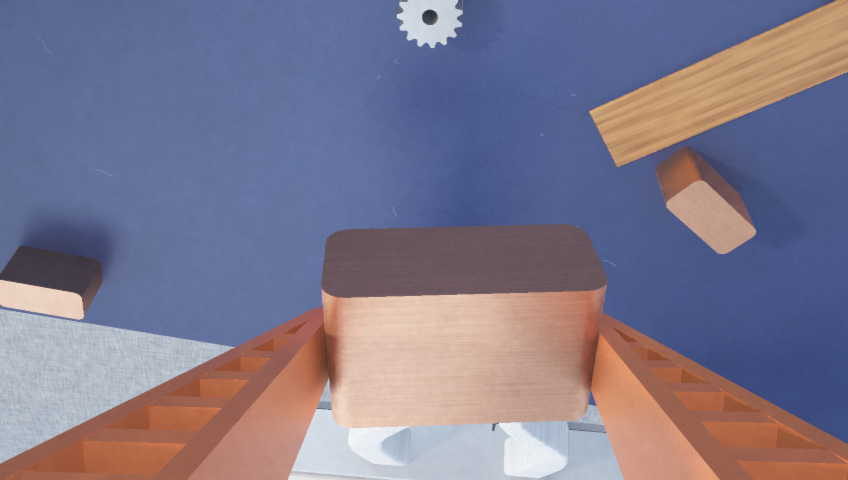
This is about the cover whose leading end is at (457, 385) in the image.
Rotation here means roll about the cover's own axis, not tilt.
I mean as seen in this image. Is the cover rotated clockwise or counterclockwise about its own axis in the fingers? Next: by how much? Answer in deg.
6° counterclockwise
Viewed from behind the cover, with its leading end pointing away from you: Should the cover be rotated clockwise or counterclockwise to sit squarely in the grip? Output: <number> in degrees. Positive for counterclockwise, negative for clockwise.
-6
